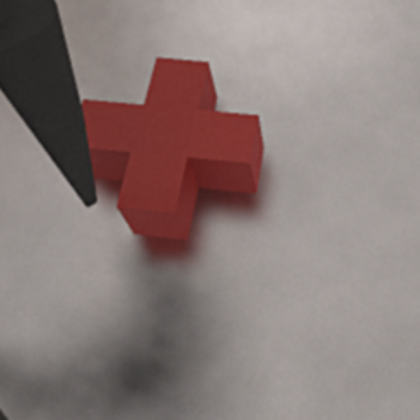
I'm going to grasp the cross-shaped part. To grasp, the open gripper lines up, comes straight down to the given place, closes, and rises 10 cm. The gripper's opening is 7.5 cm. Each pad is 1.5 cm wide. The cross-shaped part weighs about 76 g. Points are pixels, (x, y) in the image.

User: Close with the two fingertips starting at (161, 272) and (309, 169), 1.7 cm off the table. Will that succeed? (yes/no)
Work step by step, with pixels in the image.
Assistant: Way in: clear.
Between the pads: nothing. They close 0.5 cm to the side of it.
Answer: no
